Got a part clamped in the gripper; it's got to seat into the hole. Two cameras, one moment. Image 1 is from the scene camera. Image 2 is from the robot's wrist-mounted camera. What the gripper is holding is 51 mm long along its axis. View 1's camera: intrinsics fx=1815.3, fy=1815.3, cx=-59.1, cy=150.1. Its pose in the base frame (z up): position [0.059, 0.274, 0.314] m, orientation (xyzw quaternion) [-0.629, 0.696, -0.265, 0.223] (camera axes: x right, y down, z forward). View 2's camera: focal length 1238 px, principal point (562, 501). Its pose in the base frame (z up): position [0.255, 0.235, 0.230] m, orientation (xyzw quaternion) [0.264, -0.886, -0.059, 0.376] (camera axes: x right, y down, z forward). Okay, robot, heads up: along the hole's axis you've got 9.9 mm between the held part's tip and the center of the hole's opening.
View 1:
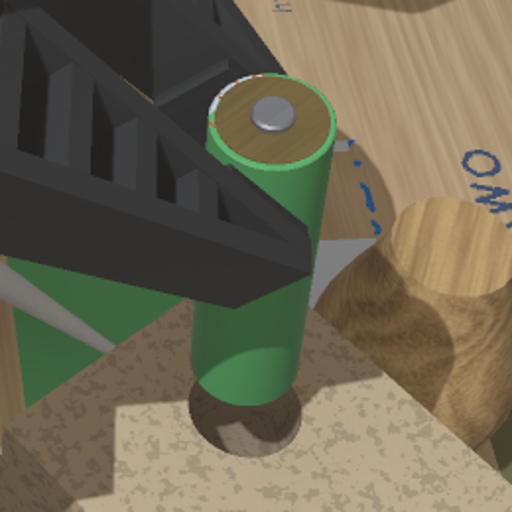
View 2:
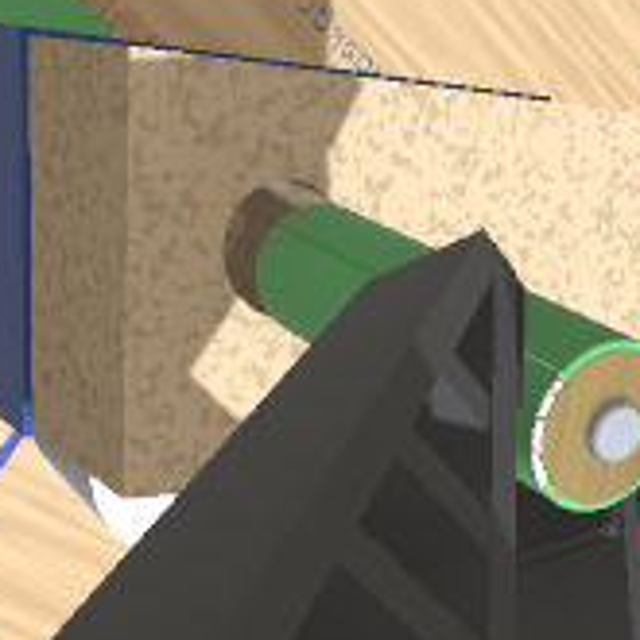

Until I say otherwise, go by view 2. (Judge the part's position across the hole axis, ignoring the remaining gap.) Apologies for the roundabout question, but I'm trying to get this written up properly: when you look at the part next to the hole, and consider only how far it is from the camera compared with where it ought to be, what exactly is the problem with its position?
It's too close to the camera
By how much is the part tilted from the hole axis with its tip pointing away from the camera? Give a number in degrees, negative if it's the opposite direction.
1
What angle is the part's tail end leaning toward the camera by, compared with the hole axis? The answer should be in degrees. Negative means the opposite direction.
1
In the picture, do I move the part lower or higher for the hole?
Move it higher in the picture.
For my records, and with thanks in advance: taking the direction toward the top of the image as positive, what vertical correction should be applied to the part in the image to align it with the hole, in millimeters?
+1.0 mm
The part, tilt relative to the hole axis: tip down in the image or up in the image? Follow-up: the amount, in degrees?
up, 5°
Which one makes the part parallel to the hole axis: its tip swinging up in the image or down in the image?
down
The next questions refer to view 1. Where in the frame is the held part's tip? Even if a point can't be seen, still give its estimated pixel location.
(244, 361)
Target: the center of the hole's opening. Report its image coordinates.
(245, 408)
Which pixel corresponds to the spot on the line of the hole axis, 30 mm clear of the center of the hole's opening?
(281, 277)
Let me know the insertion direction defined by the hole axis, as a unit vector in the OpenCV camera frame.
[-0.02, 0.65, 0.76]
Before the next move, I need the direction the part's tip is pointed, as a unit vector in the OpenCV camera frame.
[0.06, 0.63, 0.77]
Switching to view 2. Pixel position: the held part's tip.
(317, 269)
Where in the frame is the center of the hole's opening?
(288, 250)
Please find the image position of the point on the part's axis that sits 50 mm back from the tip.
(609, 428)
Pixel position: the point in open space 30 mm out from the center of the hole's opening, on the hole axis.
(438, 299)
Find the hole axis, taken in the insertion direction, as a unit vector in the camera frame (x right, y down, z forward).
[-0.64, -0.30, 0.71]
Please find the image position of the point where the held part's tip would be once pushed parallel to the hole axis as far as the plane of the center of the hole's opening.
(273, 254)
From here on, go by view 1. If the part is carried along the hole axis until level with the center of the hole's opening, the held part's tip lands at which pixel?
(233, 401)
